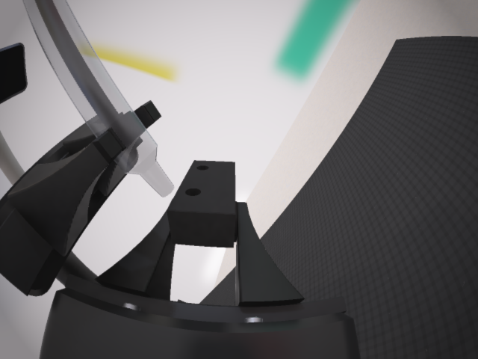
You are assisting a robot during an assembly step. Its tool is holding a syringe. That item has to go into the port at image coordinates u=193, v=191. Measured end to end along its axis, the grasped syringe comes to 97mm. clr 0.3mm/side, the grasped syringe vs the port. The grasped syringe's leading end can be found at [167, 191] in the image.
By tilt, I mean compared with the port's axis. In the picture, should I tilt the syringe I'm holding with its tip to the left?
Yes
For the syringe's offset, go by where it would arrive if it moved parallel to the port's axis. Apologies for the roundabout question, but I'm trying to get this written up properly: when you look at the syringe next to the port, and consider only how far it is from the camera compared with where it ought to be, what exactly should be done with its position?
Move it farther from the camera
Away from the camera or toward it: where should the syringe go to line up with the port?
Away from it
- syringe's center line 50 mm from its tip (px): [63, 41]
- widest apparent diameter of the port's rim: 16 px
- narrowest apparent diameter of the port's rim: 8 px
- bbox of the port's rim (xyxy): [185, 188, 201, 195]
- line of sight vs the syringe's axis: 69 degrees
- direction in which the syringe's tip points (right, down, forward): [0.46, 0.73, 0.51]
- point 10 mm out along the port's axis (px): [192, 168]
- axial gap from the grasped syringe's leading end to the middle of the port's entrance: 12.3 mm
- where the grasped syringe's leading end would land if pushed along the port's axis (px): [172, 227]
